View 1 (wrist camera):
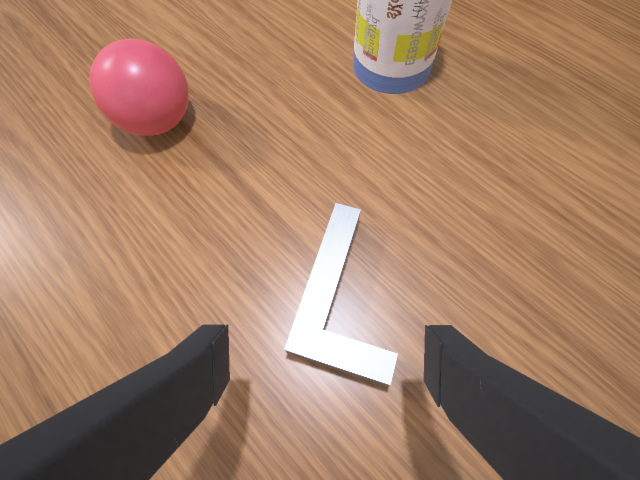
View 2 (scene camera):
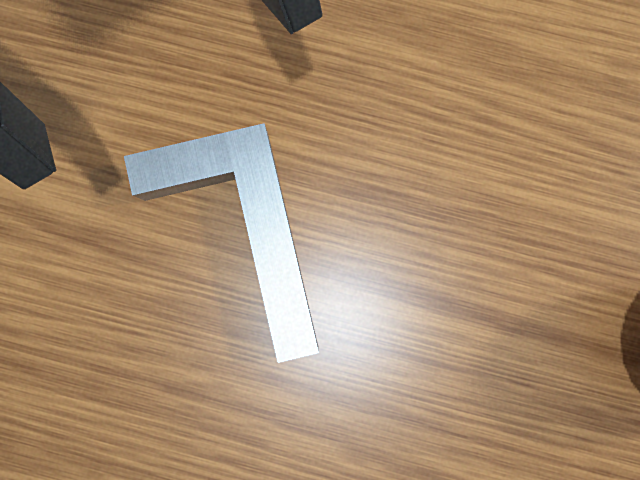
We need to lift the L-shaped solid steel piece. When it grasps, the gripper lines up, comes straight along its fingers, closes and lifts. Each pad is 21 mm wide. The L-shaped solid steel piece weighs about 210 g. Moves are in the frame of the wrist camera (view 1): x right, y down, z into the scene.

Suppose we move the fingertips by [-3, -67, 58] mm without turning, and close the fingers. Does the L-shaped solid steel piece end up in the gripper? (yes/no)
no

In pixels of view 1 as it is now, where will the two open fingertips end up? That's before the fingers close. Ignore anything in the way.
[249, 190] and [387, 189]

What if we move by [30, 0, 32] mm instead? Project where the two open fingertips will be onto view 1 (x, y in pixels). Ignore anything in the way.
[312, 331] and [471, 332]

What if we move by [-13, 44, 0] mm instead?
[193, 473] and [388, 475]

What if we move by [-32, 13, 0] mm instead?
[142, 389] and [336, 390]

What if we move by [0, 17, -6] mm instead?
[225, 405] and [428, 406]

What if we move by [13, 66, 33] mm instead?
[274, 477] and [432, 478]

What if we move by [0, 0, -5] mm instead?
[226, 356] and [427, 357]

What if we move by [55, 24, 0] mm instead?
[379, 417] and [575, 419]
